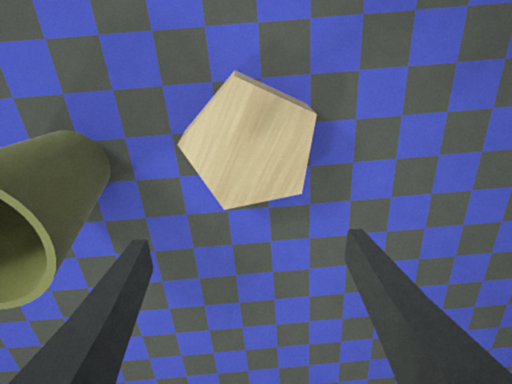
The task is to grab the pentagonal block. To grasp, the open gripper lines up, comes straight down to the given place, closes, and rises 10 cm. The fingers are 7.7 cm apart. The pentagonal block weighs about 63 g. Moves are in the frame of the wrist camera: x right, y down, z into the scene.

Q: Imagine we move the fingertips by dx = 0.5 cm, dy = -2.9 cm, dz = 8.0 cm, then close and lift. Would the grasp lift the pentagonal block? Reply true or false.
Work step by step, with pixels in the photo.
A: Open fingertips: [199, 184] and [319, 178]
Their height above the table: 0.7 cm
Way in: clear.
The fingers overlap it by 2.1 cm from their tips.
Width at the pads: 5.4 cm
Once gripped, the pads press on it about 20° from head-on.
Weight: about 63 g
Center of mass: [250, 143], 2.9 cm horizontally from the middle of where it's gripped
The pads can hold that.
Answer: true

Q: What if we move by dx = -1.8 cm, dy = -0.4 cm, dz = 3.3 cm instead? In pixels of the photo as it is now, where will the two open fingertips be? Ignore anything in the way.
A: [136, 233] and [292, 226]

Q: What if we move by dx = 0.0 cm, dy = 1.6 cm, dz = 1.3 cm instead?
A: [160, 285] and [337, 275]

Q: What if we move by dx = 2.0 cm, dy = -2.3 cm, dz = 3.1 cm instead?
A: [212, 195] and [368, 187]

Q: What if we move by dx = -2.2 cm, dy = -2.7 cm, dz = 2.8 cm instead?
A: [123, 185] and [284, 177]
